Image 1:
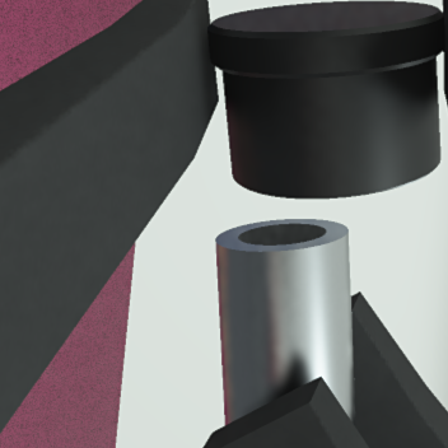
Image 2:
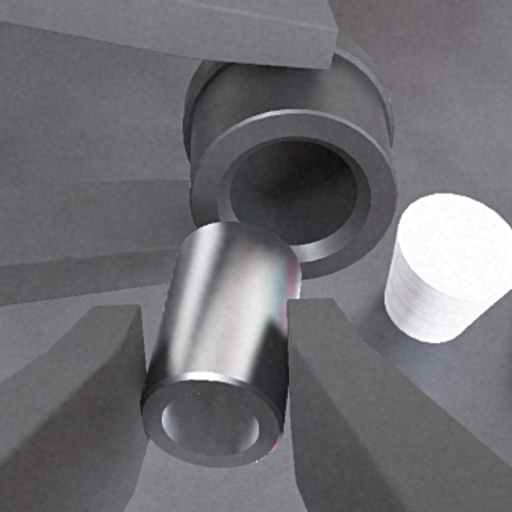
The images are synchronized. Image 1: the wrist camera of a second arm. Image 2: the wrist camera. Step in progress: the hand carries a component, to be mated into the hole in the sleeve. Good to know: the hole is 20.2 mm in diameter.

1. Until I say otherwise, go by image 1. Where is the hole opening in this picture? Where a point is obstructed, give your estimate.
x=338, y=165

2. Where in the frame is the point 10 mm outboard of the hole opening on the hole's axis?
x=342, y=225

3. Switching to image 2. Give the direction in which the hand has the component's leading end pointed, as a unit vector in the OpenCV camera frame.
[0.05, -0.75, 0.65]

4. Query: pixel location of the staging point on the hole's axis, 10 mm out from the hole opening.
x=297, y=244

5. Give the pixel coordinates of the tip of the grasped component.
x=238, y=272

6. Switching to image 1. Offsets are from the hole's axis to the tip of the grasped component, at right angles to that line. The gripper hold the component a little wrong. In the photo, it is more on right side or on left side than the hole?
Left side

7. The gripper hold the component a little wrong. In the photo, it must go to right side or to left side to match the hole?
Right side

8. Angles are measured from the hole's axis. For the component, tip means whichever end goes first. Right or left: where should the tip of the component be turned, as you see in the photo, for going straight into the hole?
left

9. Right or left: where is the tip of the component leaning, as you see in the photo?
right

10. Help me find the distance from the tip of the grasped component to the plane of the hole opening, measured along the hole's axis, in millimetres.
7.9

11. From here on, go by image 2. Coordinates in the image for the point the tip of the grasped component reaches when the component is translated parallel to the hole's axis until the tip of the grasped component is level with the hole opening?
x=238, y=240

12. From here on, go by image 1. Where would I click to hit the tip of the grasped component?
x=282, y=233

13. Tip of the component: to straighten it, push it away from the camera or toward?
Toward

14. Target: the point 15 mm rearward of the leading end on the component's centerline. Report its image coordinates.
x=287, y=330

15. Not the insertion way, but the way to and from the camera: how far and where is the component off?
6.9 mm too close to the camera

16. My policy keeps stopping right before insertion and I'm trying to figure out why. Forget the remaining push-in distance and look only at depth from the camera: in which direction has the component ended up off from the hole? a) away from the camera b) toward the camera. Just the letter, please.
b

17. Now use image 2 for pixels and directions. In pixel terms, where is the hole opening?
x=294, y=203

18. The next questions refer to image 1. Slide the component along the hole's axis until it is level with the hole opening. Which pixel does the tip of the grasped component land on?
x=278, y=184
